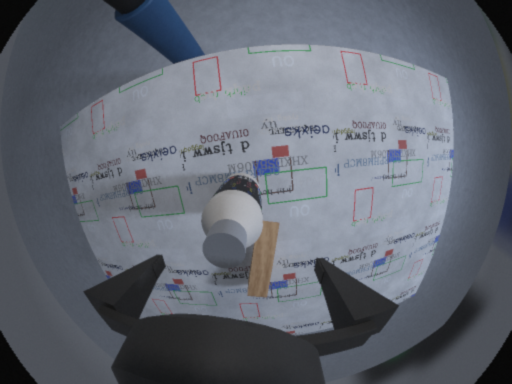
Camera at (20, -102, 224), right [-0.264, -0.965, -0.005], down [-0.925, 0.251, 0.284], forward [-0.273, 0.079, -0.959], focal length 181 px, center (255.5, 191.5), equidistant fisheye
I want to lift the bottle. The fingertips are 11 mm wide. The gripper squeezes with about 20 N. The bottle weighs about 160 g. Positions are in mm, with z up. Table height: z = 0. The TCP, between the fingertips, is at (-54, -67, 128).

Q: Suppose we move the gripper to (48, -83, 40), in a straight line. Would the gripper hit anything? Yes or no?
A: No

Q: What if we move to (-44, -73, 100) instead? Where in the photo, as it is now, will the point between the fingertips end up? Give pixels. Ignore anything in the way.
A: (242, 232)

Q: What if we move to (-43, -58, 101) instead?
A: (225, 235)
